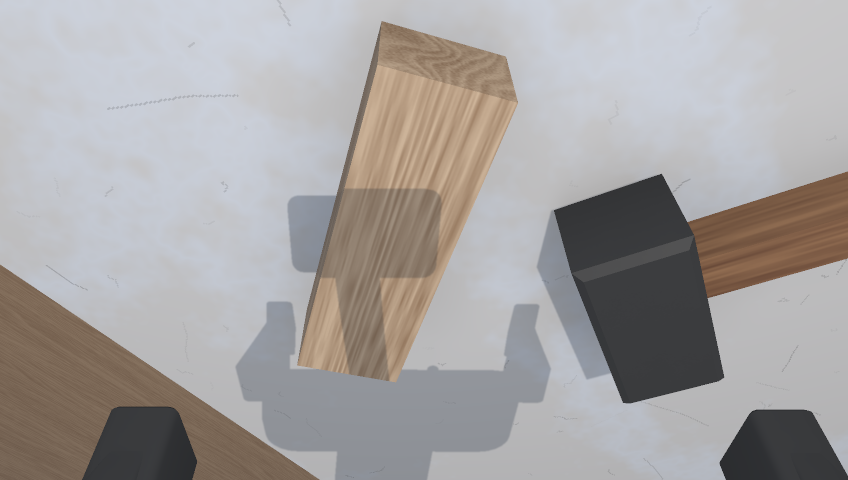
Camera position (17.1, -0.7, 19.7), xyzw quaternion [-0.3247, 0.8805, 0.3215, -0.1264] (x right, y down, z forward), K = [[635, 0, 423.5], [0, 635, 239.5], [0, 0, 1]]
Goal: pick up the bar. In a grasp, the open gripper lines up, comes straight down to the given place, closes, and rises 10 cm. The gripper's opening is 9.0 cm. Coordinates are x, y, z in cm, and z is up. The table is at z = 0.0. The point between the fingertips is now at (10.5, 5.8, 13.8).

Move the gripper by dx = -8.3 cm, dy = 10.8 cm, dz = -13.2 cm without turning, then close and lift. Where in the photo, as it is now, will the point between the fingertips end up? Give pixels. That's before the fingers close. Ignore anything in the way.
(417, 349)

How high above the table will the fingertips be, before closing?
0.6 cm

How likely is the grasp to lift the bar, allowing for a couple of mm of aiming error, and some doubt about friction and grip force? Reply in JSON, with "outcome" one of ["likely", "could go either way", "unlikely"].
{"outcome": "unlikely"}

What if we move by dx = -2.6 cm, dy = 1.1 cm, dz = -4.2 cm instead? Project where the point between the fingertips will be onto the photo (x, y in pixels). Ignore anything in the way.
(503, 341)

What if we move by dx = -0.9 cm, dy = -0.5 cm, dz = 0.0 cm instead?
(521, 441)

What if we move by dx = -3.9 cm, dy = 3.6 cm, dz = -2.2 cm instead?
(472, 479)
